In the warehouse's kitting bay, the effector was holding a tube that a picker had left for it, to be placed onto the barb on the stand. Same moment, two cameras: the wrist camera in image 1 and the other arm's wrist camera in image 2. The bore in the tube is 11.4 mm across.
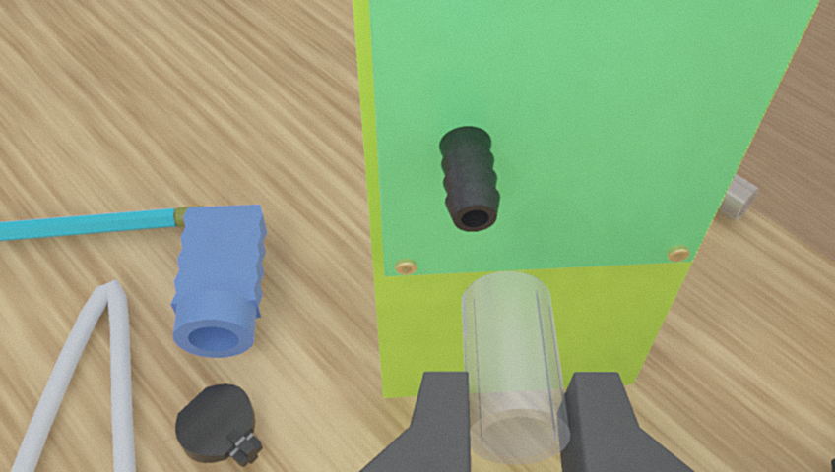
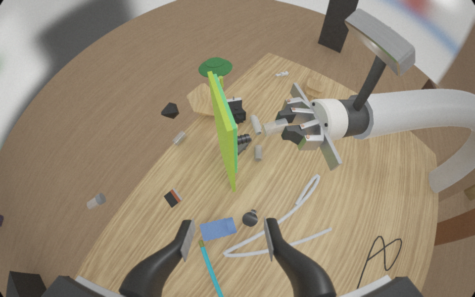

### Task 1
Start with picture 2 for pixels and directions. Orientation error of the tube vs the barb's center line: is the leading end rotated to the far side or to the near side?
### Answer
Far side

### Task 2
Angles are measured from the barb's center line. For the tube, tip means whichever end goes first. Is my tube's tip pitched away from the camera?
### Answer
Yes.

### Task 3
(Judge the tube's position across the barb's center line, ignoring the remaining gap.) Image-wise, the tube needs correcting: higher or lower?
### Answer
Lower

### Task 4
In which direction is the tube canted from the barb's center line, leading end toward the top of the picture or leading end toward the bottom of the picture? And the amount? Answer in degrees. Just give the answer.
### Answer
1 degree down

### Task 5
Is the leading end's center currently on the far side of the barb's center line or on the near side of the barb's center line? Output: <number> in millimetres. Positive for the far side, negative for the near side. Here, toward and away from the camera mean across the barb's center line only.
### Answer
1
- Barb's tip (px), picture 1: (475, 218)
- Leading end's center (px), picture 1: (505, 300)
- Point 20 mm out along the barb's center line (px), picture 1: (486, 307)
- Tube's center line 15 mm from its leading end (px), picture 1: (512, 369)
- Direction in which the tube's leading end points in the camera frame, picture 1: [0.01, -0.69, 0.72]
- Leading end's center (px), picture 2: (264, 130)
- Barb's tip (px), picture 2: (249, 137)
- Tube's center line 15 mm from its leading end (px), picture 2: (276, 127)
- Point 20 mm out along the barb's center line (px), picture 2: (265, 133)
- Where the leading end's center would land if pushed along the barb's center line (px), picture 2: (248, 134)
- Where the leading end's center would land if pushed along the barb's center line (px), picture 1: (492, 213)

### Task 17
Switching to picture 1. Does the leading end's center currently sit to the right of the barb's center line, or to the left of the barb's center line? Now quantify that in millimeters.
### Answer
4 mm right

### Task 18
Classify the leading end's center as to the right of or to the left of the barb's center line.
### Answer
Right
